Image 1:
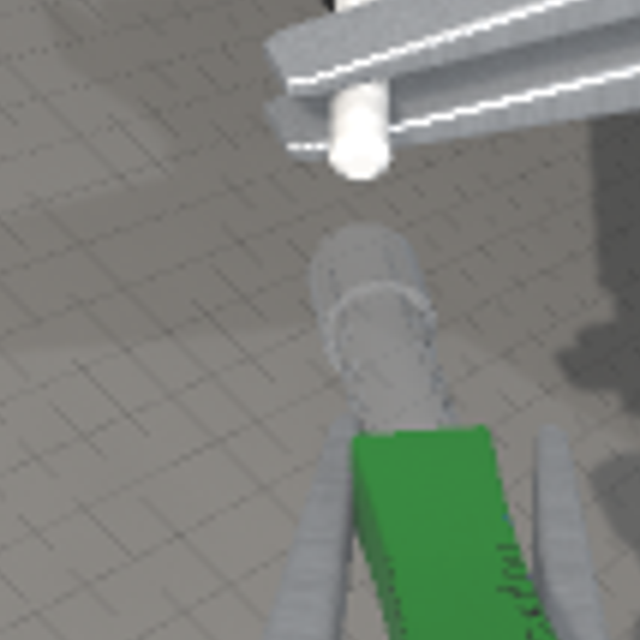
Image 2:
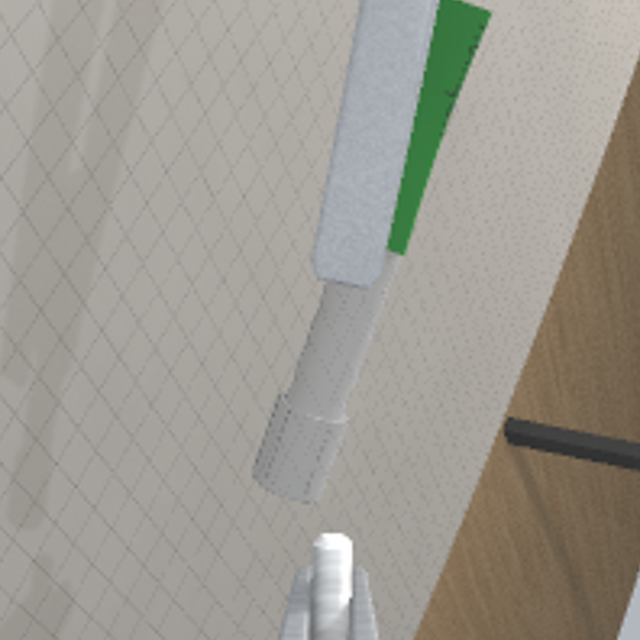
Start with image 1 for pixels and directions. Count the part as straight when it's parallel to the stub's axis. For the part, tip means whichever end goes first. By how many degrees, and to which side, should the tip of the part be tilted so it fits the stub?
7° to the right
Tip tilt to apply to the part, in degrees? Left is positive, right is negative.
-7°
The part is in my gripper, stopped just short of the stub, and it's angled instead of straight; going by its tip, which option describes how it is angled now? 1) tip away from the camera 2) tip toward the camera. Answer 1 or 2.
1
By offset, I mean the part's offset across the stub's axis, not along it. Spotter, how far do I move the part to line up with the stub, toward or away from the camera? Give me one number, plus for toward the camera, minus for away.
+6.5 mm
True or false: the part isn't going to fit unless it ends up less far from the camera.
True
